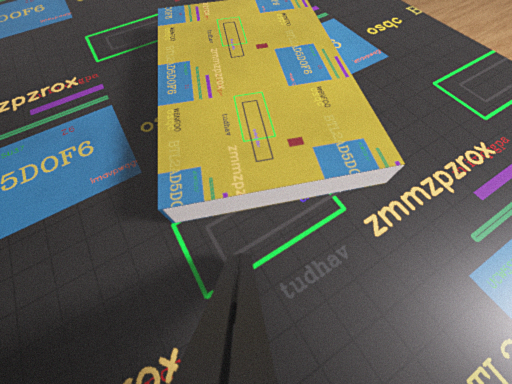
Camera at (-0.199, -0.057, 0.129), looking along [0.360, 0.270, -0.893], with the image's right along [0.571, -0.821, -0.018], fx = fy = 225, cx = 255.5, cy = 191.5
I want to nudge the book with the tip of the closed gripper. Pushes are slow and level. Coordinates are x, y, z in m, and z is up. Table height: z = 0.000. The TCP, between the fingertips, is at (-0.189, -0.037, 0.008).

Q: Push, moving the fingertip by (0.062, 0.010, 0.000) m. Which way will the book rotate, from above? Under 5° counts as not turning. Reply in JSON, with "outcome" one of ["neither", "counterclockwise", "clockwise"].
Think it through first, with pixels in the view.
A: The push goes from (240, 262) to (286, 170).
In the view, it goes mostly up.
The center of mass is at (252, 81).
The push's line passes right of the center of mass.
Pushing up, right of the center of mass, turns it counterclockwise.
Answer: {"outcome": "counterclockwise"}

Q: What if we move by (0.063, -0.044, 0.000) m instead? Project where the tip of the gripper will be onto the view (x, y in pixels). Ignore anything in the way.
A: (366, 214)

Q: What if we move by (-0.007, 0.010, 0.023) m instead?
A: (207, 254)
